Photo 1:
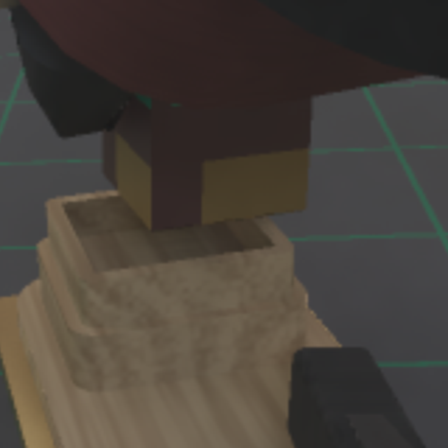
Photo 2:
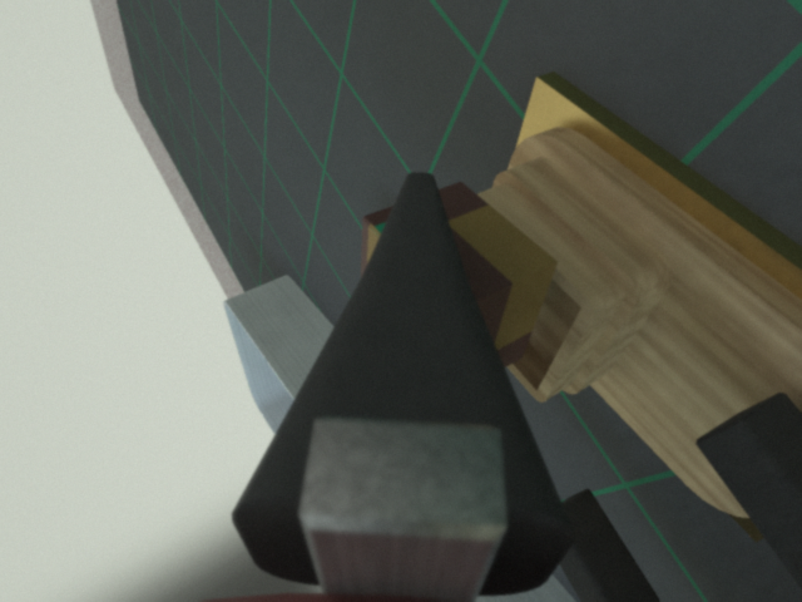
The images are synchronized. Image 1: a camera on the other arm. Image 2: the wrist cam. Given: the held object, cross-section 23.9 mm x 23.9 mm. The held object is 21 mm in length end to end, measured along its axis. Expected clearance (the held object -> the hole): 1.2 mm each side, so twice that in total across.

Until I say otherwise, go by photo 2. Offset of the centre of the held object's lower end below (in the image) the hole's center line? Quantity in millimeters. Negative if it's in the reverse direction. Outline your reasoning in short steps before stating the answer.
Leading end at (494, 270), hole at (508, 302)
Gap along the axis ≈ 2.6 mm
Pushed straight in, it lands at (504, 265)
Its miss has a component of 35.1 px toward the top of the picture
Scale that way ≈ 5.43 px/mm
Offset = 35.1 / 5.43 = 6.5 mm
Final answer: -6.5

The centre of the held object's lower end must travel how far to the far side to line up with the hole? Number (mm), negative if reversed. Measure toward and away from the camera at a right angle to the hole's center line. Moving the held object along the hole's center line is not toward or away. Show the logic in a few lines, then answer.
Photo 2: leading end at (494, 270), hole at (508, 302)
Photo 1: leading end at (199, 193), hole at (162, 223)
Let g be the gap along the axis, d the offset away from photo 2's camera, and s the offset downward in photo 2
s ≈ -6.5 mm
In photo 2 it looks -0.5 mm out along the axis: 0.83 g + 0.55 d + 0.02 s = -0.5
In photo 1 it looks 5.9 mm across the axis (right is positive): -0.97 d - 0.24 s = 5.9
Solving: g = 2.5 mm, d = -4.5 mm
Final answer: 4.5

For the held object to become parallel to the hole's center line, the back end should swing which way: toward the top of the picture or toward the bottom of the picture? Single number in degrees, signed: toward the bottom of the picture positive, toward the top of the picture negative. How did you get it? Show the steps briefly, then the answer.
Leading end at (494, 270)
10 mm back along its center line: (450, 290)
If it were straight, that would be at (450, 292)
The difference has a component of 1.1 px toward the top of the picture
At about 5.81 px/mm, that's 1.1 / 5.81 = 0.2 mm
Its back end leans asin(0.2 / 10) = 1° that way, so its leading end points toward the bottom of the picture
Final answer: 1

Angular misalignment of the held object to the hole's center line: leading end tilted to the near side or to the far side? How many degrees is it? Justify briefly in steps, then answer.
If it were straight, the held object would be seen about 56° from end-on
It's seen about 54° from end-on
Its back end leans 56 - 54 = 2° to the near side, so its leading end points to the far side
Final answer: far side, 2°

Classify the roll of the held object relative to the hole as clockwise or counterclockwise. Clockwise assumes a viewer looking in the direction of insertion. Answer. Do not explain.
counterclockwise

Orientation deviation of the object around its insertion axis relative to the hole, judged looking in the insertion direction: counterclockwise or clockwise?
counterclockwise
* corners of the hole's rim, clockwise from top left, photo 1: (60, 203), (219, 181), (276, 246), (94, 273)
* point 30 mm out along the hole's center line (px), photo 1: (154, 27)
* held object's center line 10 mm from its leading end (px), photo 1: (200, 131)
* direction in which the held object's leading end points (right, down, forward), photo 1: [0.03, 0.91, 0.41]
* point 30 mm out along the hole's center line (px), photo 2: (373, 373)
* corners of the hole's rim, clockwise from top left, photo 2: (478, 208), (581, 307), (536, 391), (454, 299)
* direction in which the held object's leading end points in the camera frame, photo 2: [0.82, -0.37, 0.44]
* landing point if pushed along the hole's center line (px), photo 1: (200, 208)

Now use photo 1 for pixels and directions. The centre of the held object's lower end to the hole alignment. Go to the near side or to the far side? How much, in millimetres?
near side, 5.3 mm

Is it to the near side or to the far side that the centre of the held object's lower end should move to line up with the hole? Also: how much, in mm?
near side, 5.3 mm
